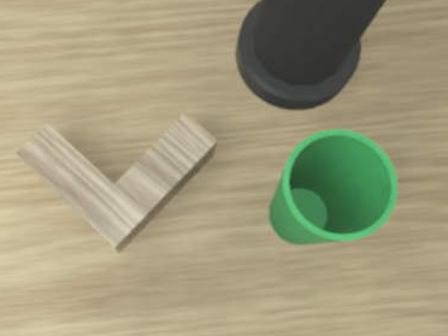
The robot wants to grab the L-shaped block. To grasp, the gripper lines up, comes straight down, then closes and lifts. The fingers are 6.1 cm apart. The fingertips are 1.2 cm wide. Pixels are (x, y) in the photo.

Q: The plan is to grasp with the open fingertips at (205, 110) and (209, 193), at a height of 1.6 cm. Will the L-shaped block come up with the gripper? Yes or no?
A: No
